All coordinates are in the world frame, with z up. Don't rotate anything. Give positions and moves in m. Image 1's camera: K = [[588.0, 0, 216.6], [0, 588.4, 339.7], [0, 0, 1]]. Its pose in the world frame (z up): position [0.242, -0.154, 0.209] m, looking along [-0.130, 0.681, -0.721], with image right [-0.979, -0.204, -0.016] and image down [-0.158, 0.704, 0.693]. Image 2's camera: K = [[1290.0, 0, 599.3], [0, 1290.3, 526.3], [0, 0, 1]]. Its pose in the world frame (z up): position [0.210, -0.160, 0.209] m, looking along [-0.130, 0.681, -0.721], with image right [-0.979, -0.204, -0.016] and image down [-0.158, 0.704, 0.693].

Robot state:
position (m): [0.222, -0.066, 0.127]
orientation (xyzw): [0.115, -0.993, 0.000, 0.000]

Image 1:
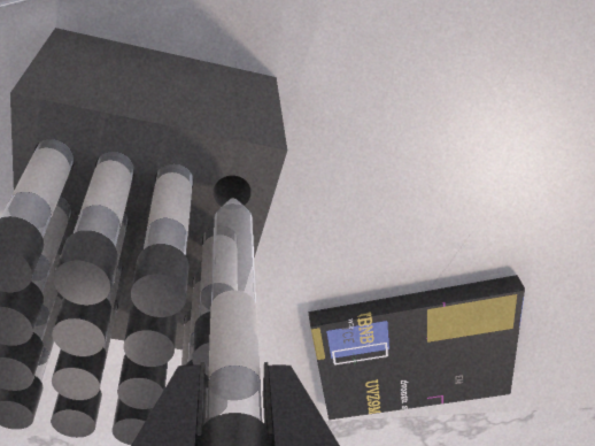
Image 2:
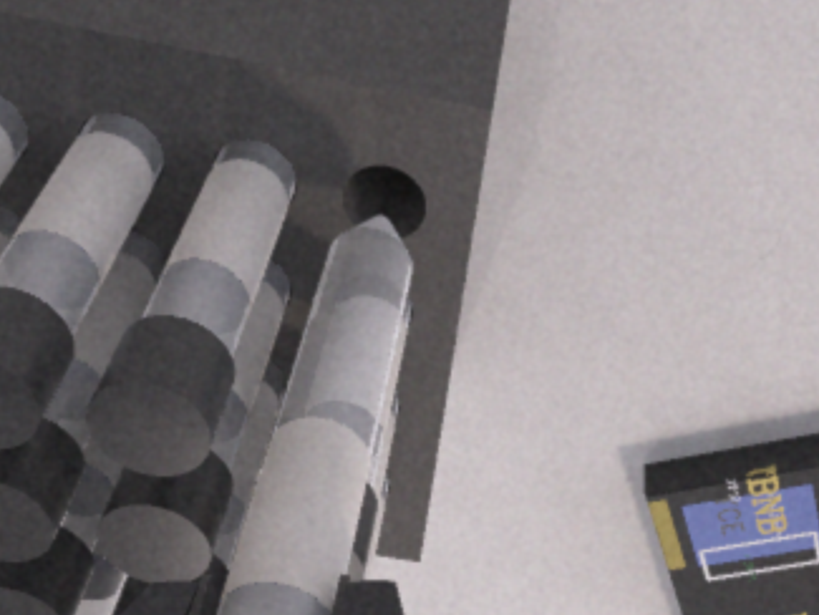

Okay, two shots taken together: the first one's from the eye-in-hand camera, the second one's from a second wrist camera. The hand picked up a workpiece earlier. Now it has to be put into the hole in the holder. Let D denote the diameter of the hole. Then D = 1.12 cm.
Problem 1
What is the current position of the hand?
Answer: [0.222, -0.066, 0.127]
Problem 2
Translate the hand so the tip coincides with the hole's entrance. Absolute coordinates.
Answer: [0.222, -0.066, 0.122]
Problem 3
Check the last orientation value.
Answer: [0.115, -0.993, 0.000, 0.000]
